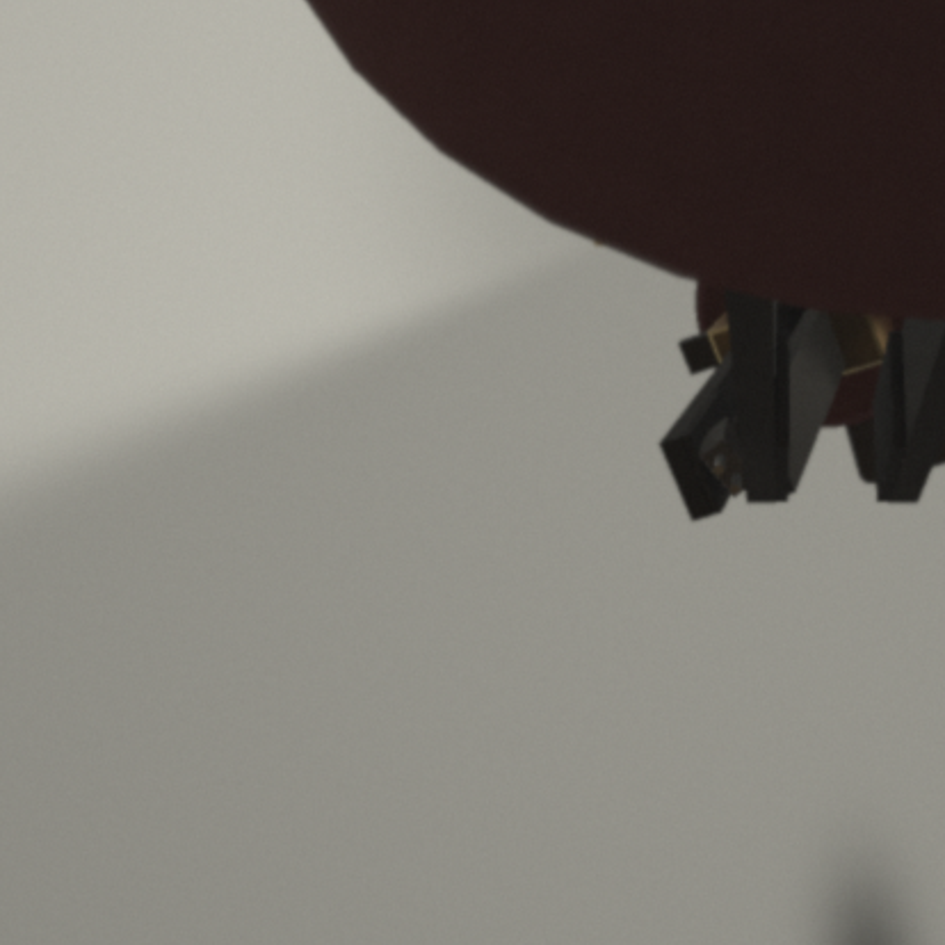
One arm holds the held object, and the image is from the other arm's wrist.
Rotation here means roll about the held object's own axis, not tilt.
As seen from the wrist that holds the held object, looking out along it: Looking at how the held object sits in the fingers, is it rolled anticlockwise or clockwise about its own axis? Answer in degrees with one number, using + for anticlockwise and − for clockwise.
-18
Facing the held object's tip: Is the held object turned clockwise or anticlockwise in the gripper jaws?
Anticlockwise
